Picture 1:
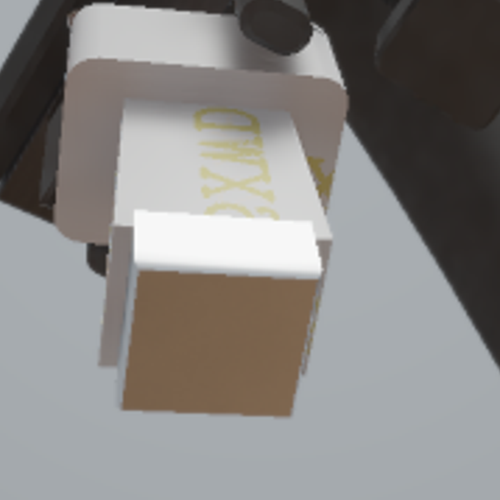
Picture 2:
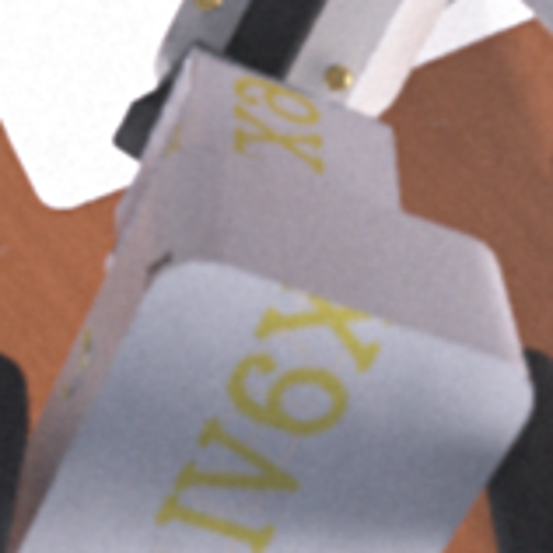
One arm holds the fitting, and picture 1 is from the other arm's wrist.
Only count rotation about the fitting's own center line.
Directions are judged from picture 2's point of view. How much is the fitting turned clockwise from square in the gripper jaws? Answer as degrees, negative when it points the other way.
23
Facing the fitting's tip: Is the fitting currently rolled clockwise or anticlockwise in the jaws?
Anticlockwise
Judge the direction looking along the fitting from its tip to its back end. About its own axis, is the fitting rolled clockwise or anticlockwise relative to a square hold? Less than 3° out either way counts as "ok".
Anticlockwise
